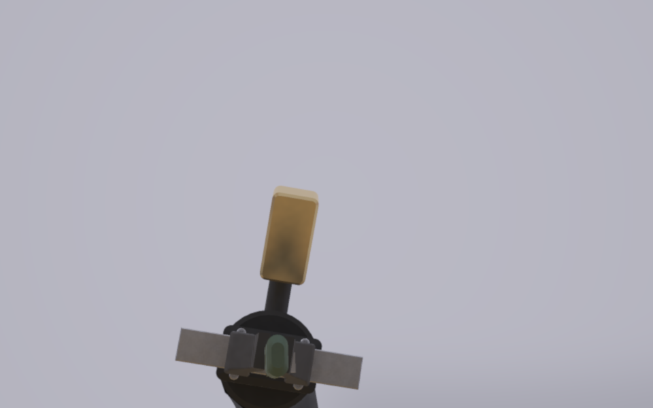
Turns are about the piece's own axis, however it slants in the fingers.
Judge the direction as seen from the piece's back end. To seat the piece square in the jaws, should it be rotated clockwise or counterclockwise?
Counterclockwise
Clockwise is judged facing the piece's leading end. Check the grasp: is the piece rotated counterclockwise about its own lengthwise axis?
Yes
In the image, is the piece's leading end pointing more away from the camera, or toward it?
Toward
